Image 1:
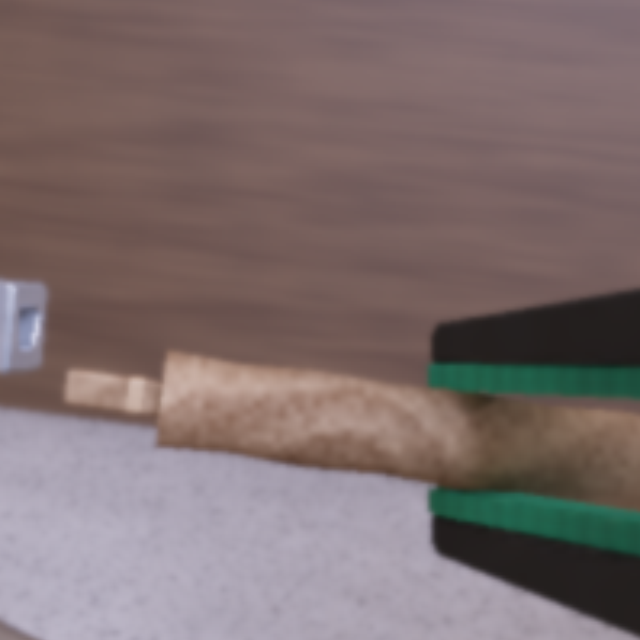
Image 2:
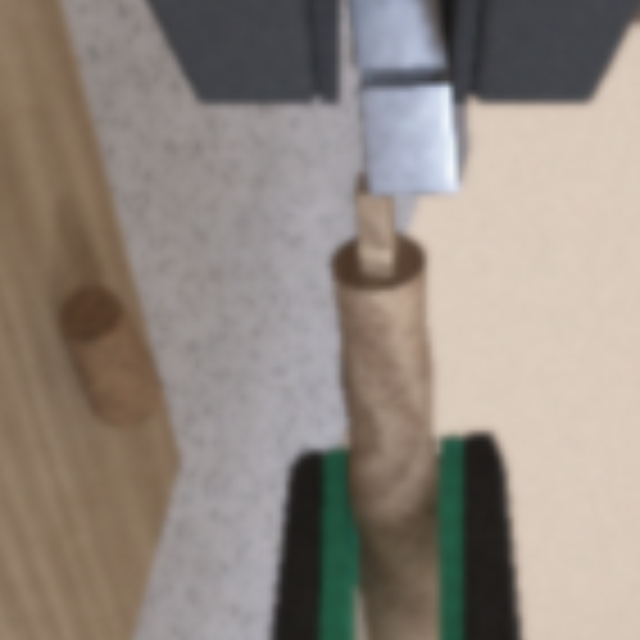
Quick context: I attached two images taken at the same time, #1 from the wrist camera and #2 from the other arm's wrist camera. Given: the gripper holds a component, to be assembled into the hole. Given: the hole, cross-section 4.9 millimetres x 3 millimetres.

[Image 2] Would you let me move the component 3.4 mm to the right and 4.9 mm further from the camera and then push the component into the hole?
No. That move goes the wrong way. Swing the component's back end 12.3° nearer to the camera, pivoting on its tip. Move the component 3.4 mm to the right and 4.9 mm nearer to the camera. Then guide it straight in.
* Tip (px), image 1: (67, 386)
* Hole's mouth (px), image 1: (28, 328)
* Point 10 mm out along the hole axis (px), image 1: (166, 339)
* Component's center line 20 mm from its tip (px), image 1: (343, 423)
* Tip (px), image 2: (372, 182)
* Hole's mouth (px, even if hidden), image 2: (419, 175)
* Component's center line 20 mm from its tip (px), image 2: (389, 401)
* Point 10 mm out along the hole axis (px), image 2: (431, 306)
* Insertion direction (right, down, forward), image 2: [-0.09, -0.92, -0.39]
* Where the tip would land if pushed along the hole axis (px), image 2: (369, 156)
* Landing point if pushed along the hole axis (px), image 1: (41, 383)
